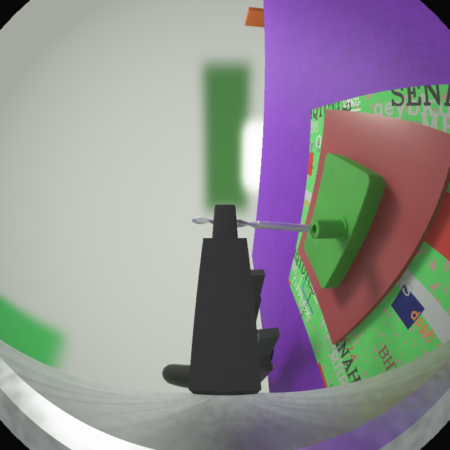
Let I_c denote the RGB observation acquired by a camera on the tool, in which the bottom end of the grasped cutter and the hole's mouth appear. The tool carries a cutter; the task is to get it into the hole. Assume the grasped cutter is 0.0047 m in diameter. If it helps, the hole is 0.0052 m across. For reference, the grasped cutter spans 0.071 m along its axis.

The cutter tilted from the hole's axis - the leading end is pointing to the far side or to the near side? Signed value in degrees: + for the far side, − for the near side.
-4

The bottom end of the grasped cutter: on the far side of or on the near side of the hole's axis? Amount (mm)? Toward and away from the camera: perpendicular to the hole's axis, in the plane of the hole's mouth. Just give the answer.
5 mm to the far side

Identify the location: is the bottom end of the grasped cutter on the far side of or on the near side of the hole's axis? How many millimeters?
5 mm to the far side

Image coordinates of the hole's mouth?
(314, 228)

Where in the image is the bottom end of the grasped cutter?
(308, 228)

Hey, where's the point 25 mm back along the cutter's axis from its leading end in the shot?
(269, 225)

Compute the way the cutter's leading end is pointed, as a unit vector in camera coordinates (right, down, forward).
[0.99, 0.08, -0.08]

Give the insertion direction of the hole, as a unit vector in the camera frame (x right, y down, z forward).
[1.00, 0.00, 0.00]

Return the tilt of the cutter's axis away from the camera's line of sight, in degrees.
69

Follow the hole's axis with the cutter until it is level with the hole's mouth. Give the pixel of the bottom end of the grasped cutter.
(310, 228)
